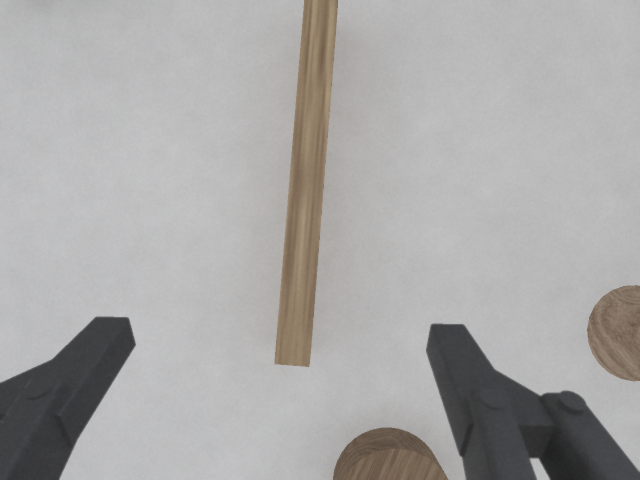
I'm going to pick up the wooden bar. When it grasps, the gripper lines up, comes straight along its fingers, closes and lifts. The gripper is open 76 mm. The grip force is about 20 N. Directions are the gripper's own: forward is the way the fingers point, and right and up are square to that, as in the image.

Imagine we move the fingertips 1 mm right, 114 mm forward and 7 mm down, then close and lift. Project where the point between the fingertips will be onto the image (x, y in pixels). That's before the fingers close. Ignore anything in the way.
(304, 199)

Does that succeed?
Yes

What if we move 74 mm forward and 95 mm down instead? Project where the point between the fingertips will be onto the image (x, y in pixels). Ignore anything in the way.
(299, 378)

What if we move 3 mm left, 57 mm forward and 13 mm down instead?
(288, 263)

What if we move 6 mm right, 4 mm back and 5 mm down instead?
(304, 360)

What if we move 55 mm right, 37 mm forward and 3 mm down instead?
(451, 271)

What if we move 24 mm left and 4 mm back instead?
(182, 343)

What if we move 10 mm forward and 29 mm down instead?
(286, 384)

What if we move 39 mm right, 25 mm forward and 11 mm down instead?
(407, 310)
